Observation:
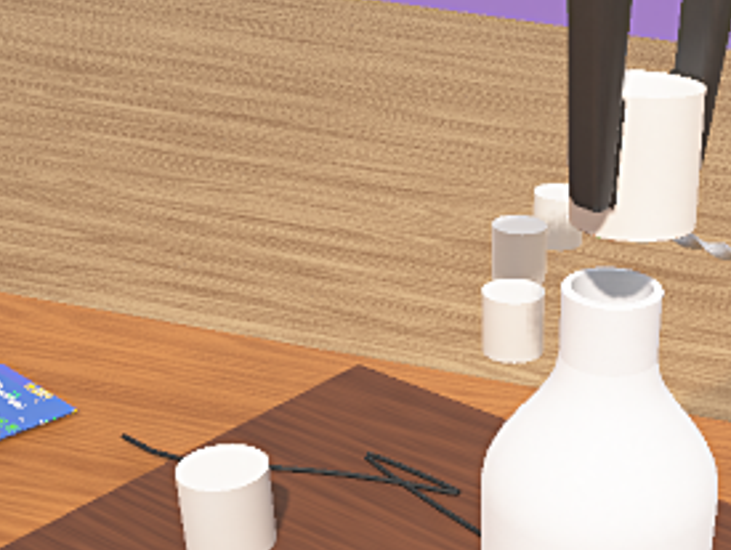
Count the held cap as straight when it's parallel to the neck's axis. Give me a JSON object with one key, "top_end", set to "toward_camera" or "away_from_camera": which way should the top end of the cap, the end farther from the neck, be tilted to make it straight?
{"top_end": "toward_camera"}
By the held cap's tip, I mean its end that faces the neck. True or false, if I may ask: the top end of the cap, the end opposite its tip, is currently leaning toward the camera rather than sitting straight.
False
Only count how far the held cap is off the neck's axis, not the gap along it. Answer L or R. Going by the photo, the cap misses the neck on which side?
R
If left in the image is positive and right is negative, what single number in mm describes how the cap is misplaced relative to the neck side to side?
-3.3 mm
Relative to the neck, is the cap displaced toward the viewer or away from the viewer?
Away from the viewer
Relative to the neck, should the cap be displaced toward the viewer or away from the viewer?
Toward the viewer
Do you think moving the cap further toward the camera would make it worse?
No
